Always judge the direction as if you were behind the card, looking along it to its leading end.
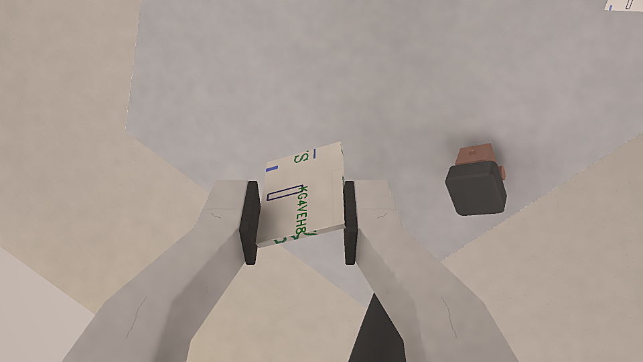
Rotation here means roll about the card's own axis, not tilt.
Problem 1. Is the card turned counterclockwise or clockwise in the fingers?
Counterclockwise
